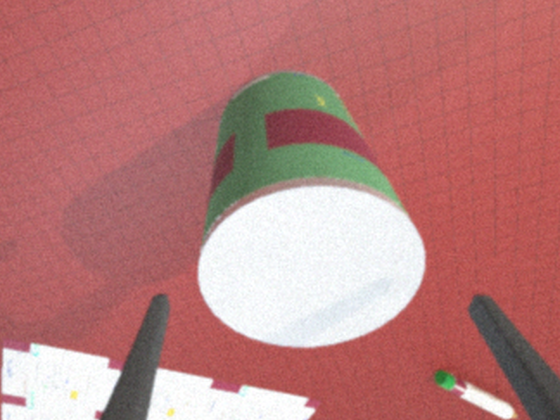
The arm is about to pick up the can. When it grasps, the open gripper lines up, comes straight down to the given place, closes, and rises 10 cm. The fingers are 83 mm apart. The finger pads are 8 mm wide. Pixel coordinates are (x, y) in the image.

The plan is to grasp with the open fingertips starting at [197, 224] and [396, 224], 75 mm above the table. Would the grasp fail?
No
